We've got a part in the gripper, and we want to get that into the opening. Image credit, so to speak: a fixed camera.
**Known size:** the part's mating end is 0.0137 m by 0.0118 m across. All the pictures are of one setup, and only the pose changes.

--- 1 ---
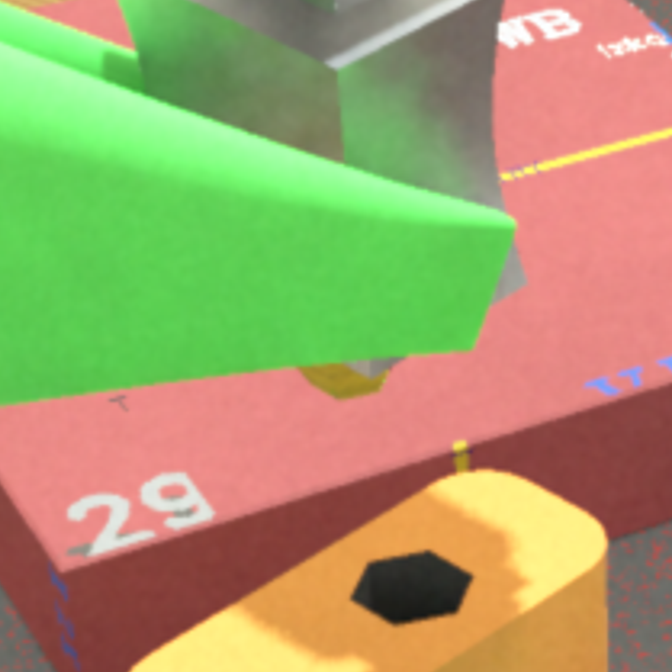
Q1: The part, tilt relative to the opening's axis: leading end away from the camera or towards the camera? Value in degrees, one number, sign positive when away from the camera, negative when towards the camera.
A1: 2
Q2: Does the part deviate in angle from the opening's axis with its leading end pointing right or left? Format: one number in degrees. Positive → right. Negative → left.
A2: 2
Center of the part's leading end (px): [351, 377]

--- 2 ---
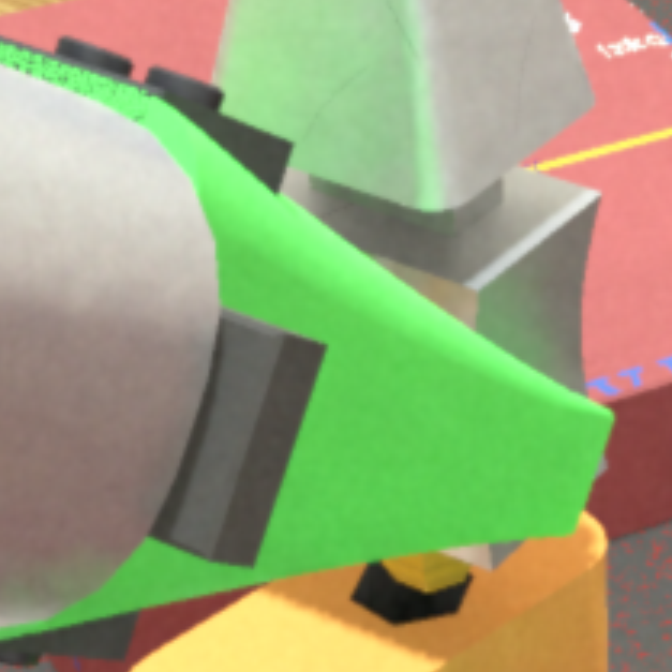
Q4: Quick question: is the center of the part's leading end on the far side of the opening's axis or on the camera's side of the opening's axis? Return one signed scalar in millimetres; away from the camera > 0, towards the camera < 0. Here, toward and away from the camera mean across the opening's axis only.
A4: -0.4
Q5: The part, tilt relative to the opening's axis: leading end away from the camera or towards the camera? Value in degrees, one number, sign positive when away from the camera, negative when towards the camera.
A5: 0
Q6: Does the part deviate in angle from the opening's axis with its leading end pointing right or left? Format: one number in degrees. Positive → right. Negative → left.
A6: 0
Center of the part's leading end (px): [431, 568]

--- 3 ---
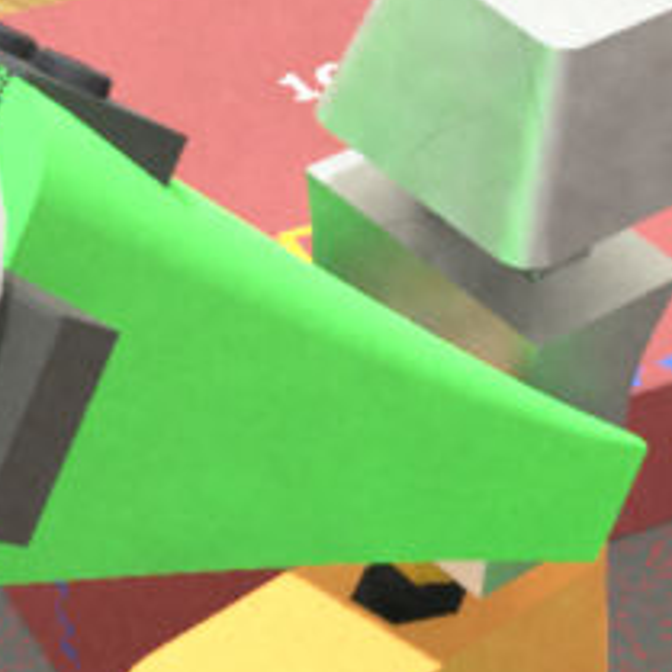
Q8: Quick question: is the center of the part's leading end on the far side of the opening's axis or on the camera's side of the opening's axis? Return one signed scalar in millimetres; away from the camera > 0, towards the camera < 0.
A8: 0.6
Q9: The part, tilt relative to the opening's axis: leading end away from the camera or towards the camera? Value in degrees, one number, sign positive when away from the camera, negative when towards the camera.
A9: 7
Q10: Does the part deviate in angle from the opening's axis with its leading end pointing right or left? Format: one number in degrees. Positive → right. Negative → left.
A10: -11
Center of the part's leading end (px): [426, 558]

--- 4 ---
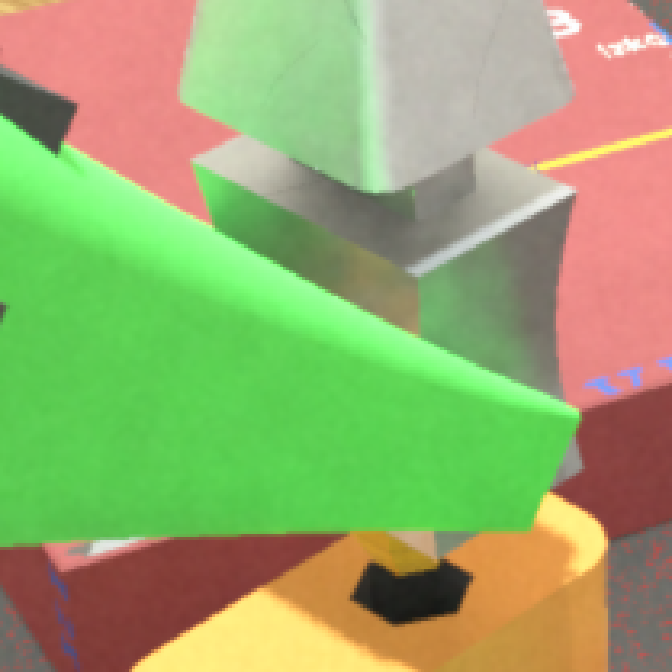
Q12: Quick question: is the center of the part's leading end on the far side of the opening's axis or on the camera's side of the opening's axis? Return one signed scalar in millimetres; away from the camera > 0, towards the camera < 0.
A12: 0.0
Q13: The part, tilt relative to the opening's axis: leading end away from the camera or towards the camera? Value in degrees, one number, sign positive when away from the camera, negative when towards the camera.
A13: 0
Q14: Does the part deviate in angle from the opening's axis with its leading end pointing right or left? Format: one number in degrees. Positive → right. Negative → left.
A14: 0
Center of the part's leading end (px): [409, 551]

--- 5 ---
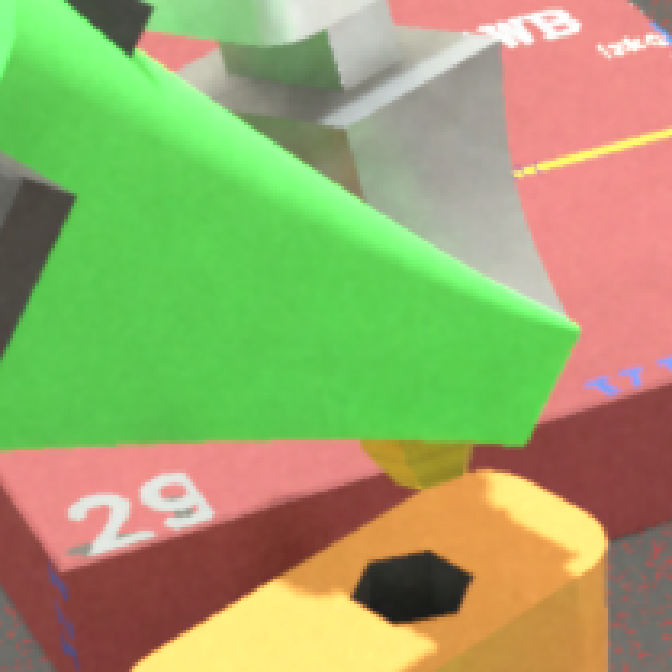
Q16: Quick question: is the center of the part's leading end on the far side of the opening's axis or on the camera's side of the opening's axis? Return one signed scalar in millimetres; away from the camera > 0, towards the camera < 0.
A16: 3.0
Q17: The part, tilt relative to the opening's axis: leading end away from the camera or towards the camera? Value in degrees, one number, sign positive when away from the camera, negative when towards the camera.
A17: -8
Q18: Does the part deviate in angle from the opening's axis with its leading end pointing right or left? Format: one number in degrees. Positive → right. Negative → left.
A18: 11
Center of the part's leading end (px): [434, 470]

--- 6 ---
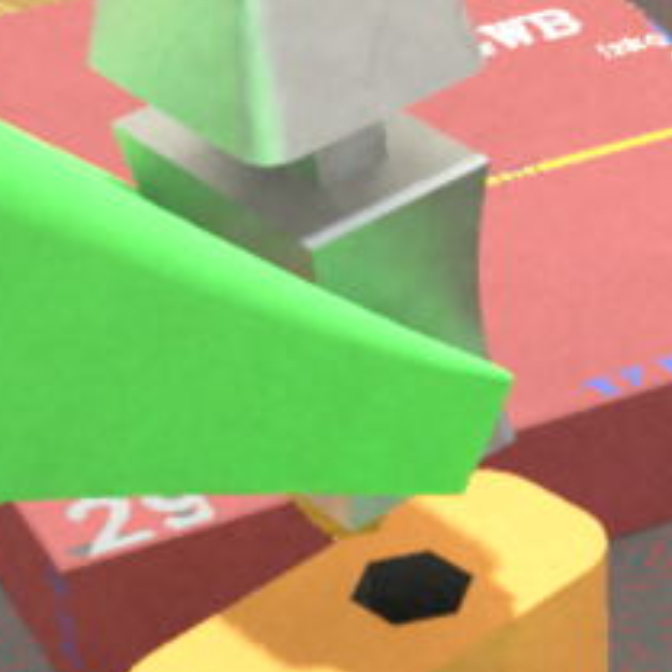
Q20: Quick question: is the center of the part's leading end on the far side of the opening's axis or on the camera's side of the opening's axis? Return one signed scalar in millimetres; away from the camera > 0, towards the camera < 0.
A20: 1.5
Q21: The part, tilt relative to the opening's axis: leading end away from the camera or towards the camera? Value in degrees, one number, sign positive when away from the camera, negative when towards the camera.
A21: 2
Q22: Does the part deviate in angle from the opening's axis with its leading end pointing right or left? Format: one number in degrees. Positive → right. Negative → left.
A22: 2
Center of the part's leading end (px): [351, 515]

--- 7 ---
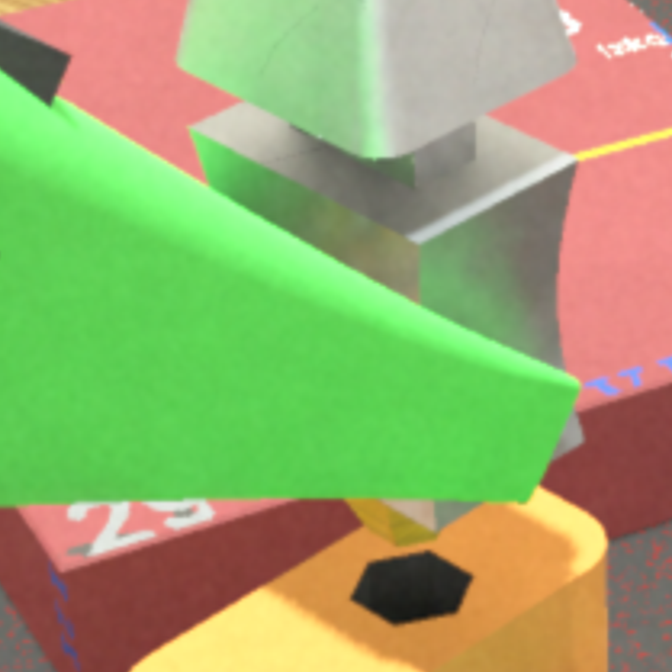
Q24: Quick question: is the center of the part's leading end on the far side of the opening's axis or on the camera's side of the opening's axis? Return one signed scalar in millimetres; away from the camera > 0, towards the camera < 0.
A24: -0.1
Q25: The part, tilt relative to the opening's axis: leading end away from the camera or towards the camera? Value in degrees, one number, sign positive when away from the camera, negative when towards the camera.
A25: 0
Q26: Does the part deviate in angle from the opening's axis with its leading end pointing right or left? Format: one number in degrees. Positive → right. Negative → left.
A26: 0
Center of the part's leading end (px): [408, 524]

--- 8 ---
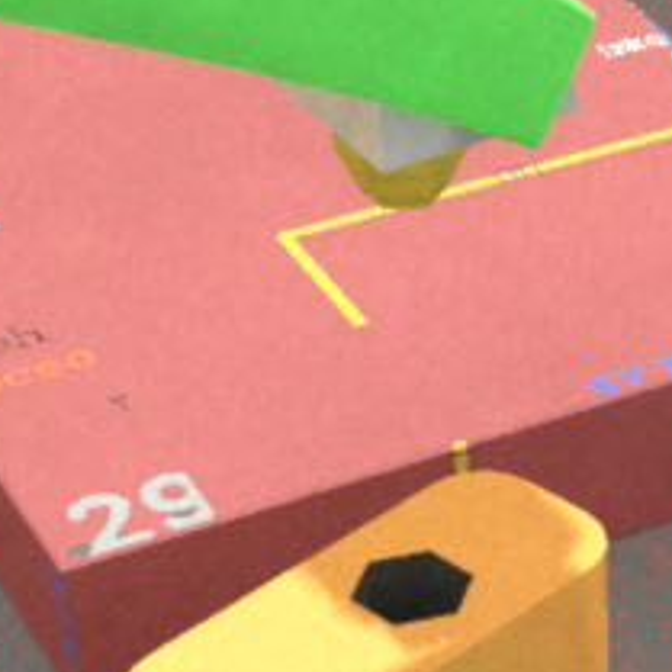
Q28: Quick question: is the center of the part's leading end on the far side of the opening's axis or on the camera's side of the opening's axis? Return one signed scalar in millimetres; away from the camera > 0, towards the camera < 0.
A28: 1.9
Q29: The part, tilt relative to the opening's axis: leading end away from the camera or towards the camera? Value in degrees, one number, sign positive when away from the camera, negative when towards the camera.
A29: 0
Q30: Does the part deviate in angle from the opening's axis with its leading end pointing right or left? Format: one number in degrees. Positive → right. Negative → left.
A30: 0
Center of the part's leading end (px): [404, 190]
